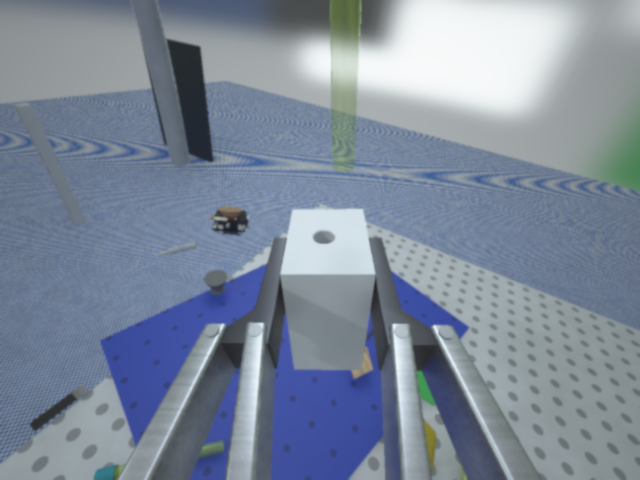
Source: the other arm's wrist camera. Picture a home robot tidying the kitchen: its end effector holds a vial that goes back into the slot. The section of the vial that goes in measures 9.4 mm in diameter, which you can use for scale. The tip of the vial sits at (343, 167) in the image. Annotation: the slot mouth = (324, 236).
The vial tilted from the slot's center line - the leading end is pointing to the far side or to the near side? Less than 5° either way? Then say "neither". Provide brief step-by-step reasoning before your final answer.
If it were straight, the vial would be seen about 67° from end-on
It's seen about 64° from end-on
Its rear end leans 67 - 64 = 3° to the near side, so its leading end points to the far side
Final answer: neither

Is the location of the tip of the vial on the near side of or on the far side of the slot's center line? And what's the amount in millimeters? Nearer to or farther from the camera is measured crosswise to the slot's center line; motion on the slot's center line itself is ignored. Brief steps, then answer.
Leading end at (343, 167), slot at (324, 236)
Gap along the axis ≈ 28.0 mm
Pushed straight in, it lands at (341, 222)
Its miss has a component of 14.3 px to the far side
Scale that way ≈ 1.24 px/mm
Offset = 14.3 / 1.24 = 11.5 mm
Final answer: far side, 11.5 mm

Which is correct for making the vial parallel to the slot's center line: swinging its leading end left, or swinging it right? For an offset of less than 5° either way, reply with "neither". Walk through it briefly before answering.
Leading end at (343, 167)
50 mm back along its center line: (345, 17)
If it were straight, that would be at (348, 17)
The difference has a component of 3.8 px left
At about 3.22 px/mm, that's 3.8 / 3.22 = 1.2 mm
Its rear end leans asin(1.2 / 50) = 1° that way, so its leading end points right
Final answer: neither
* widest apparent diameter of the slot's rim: 22 px
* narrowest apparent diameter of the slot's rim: 13 px
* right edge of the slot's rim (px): (335, 236)
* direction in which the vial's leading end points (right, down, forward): [0.04, 0.76, 0.64]
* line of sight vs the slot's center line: 53°
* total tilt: 3°
